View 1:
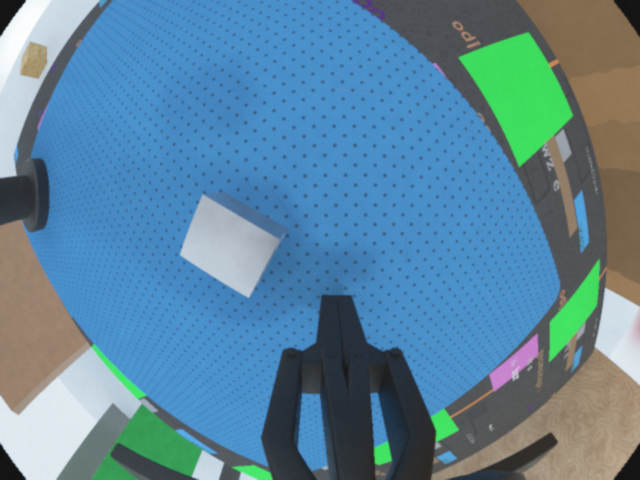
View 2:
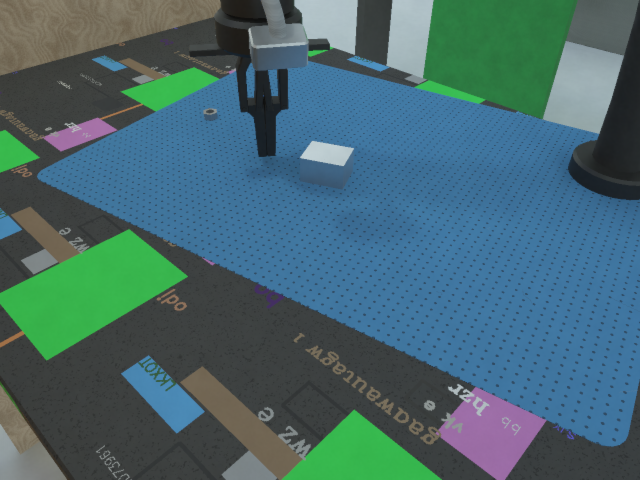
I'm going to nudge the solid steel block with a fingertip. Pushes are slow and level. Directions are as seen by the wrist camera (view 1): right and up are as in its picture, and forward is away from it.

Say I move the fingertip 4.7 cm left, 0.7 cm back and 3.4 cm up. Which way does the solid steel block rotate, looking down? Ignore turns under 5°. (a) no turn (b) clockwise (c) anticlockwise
a
